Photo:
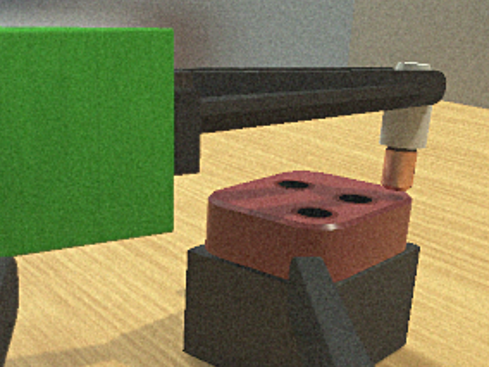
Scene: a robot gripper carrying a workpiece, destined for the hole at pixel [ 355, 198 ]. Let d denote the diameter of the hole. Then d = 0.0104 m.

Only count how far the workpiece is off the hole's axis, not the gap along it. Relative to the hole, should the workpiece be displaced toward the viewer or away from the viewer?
Toward the viewer

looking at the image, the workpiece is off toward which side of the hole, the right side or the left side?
the right side

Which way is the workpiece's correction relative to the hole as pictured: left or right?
Left
